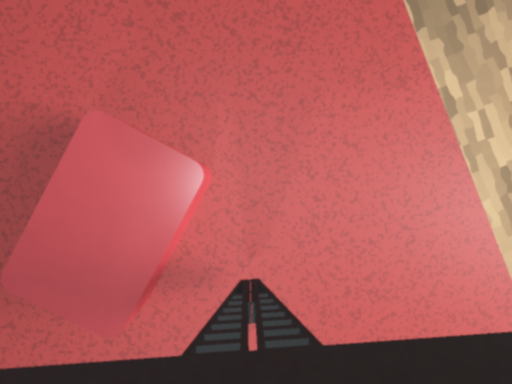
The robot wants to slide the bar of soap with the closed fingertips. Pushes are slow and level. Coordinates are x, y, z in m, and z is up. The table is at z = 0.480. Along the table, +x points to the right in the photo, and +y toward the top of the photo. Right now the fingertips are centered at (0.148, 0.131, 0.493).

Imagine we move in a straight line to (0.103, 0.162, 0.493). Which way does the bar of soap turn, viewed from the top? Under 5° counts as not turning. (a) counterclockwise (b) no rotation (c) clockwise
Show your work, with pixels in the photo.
The push goes from (250, 287) to (155, 225).
In the photo, it goes mostly left.
The center of mass is at (119, 221).
The push's line passes above the center of mass.
Pushing left, above the center of mass, turns it counterclockwise.
Answer: a

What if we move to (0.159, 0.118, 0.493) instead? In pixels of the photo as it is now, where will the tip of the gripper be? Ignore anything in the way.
(272, 312)
